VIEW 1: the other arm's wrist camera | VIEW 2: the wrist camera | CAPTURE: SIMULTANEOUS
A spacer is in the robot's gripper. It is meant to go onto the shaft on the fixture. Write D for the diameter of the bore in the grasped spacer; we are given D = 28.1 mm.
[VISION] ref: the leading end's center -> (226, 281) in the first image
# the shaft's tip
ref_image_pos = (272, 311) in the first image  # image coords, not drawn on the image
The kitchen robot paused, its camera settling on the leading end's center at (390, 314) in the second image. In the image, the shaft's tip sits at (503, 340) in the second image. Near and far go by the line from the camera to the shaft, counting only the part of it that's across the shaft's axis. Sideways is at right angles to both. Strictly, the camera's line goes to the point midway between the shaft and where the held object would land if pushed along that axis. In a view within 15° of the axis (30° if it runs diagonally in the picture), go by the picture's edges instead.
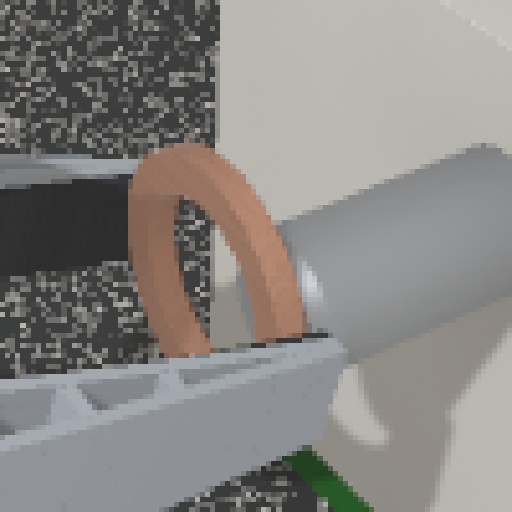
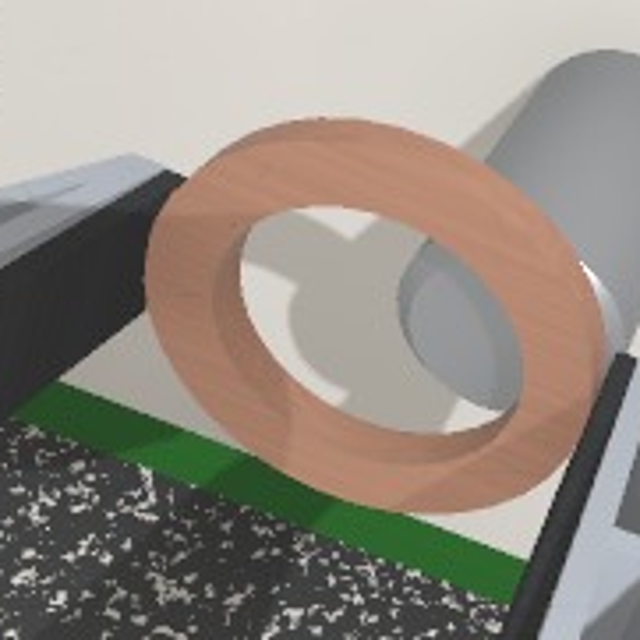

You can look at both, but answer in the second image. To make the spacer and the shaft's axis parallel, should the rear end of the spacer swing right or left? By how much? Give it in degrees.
1 degree right
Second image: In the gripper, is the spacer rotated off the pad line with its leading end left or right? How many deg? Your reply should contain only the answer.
2 degrees right
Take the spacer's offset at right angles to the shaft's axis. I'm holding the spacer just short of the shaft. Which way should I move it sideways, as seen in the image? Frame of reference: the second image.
Right.
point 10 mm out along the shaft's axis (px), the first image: (209, 336)
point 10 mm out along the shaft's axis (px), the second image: (461, 415)
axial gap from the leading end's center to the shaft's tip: 0.6 mm
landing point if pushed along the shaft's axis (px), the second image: (393, 309)
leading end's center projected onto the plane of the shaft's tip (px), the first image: (230, 280)
